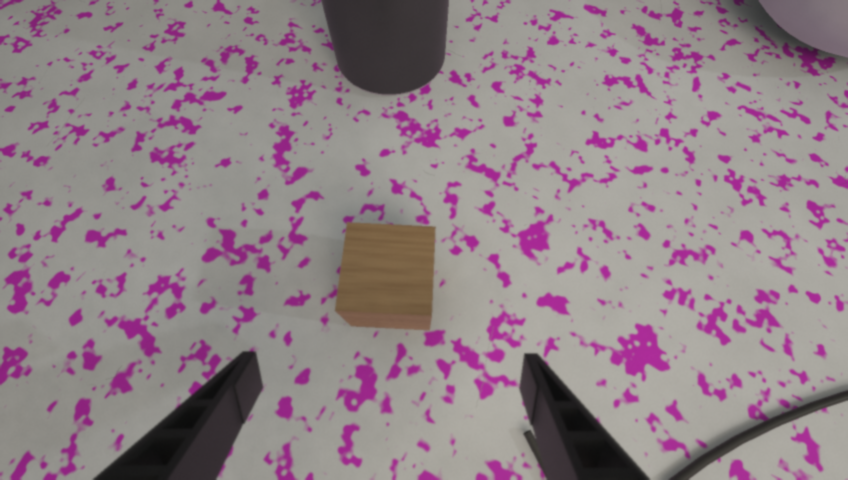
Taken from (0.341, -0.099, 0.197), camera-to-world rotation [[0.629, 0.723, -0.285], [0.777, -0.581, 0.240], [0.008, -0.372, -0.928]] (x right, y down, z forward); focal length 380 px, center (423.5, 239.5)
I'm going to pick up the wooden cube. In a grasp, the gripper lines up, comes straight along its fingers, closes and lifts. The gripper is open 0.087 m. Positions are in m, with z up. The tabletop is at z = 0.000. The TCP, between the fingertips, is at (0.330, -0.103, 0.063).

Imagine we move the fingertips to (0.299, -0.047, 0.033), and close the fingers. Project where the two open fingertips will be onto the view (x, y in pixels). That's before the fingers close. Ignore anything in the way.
(358, 238) and (545, 240)

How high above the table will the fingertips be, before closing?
0.033 m

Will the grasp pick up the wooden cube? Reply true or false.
false

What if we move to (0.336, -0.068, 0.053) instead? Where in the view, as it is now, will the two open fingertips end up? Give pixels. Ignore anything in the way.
(361, 323) and (593, 324)

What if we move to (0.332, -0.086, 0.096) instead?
(270, 328) and (603, 331)

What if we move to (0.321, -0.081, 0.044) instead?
(316, 319) and (533, 320)

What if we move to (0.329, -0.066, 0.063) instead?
(350, 299) and (593, 300)

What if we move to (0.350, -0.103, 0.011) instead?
(328, 412) and (523, 413)

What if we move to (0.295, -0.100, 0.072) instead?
(204, 279) and (460, 281)

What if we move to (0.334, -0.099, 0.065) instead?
(273, 371) and (538, 373)
